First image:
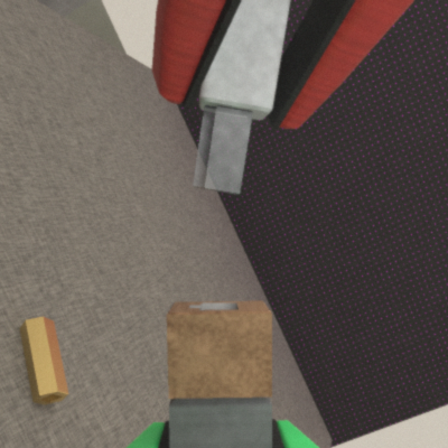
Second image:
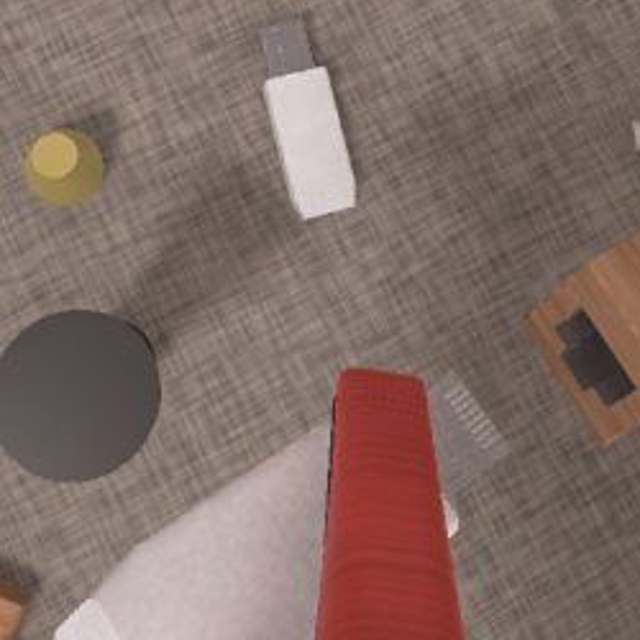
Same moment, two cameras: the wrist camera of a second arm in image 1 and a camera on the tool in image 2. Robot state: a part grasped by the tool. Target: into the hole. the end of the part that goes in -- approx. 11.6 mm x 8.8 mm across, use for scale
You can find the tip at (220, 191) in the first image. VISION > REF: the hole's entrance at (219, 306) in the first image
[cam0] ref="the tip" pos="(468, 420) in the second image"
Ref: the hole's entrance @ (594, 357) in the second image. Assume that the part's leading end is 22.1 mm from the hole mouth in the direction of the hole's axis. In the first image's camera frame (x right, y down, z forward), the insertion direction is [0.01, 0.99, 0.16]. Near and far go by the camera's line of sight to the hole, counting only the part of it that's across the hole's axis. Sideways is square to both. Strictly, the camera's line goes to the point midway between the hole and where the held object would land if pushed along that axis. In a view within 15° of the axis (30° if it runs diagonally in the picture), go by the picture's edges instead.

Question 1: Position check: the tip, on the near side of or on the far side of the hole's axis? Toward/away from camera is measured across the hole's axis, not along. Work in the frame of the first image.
Far side
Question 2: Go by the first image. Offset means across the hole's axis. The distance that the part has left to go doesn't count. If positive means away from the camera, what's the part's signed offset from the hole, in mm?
+2 mm
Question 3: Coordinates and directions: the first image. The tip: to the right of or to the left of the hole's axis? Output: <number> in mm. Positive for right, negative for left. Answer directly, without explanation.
1
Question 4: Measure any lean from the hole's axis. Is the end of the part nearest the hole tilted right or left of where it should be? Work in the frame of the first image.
left
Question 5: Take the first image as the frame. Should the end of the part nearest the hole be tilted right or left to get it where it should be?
right
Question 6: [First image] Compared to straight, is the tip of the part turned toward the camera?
No
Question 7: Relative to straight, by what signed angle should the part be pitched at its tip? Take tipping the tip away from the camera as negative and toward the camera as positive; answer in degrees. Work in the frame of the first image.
+4°
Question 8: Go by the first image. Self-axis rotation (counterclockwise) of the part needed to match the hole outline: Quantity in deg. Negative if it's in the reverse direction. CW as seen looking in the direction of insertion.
-2
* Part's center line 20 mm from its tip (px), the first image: (237, 83)
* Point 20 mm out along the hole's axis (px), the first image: (217, 202)
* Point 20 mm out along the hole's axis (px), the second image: (485, 426)
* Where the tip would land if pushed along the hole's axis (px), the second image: (590, 344)
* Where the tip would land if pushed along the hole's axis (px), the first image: (222, 305)
